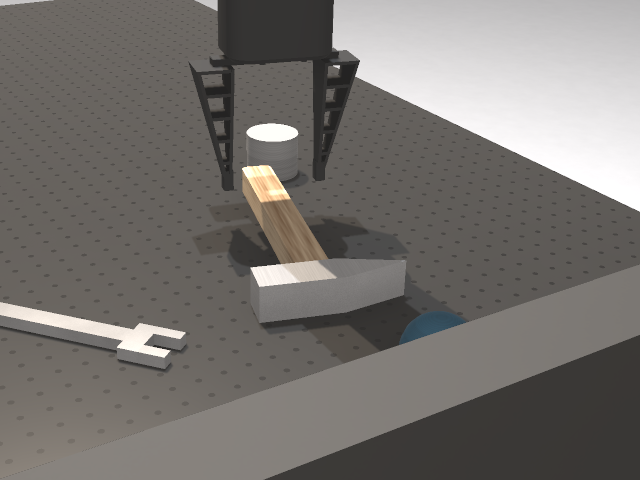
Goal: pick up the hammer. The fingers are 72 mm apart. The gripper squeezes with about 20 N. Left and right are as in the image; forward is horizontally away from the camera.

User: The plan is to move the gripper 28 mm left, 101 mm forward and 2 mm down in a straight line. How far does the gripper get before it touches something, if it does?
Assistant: About 77 mm
